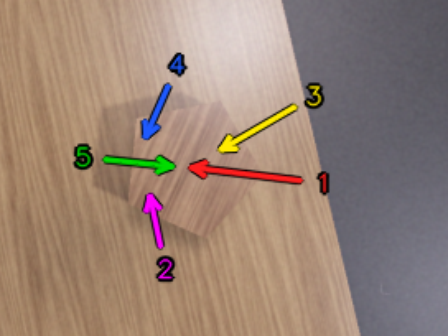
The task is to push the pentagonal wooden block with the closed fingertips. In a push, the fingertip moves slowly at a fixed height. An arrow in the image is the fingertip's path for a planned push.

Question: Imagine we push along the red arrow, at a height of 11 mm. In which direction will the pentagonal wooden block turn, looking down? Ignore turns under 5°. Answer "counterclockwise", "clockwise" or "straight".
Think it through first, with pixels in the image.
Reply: The push goes from (300, 180) to (191, 167).
In the image, it goes mostly left.
The center of mass is at (190, 167).
The push's line passes through the center of mass.
Pushing left, through the center of mass, slides it with almost no turn.
Answer: straight
